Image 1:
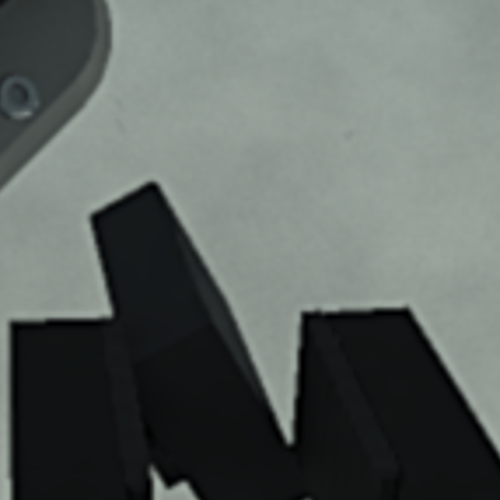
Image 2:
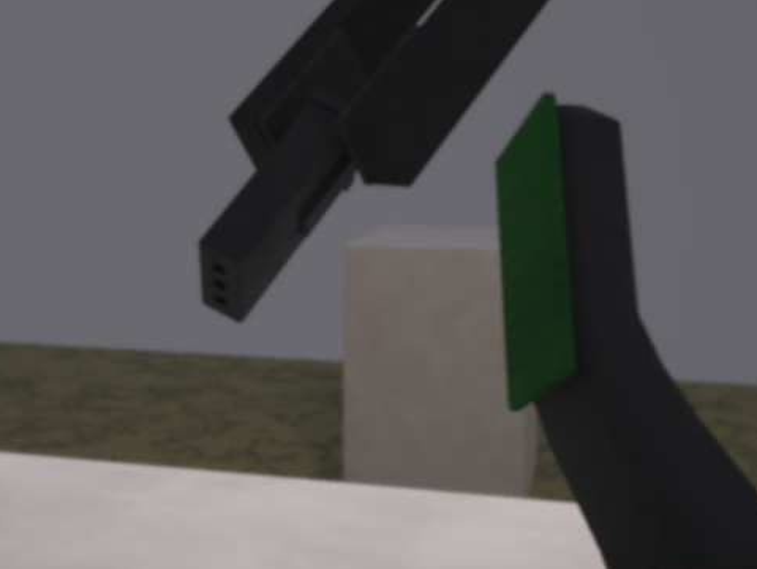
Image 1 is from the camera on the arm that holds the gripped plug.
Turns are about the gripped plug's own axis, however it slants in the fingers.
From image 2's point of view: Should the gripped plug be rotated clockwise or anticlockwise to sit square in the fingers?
anticlockwise

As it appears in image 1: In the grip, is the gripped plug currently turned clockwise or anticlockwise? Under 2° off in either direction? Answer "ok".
anticlockwise
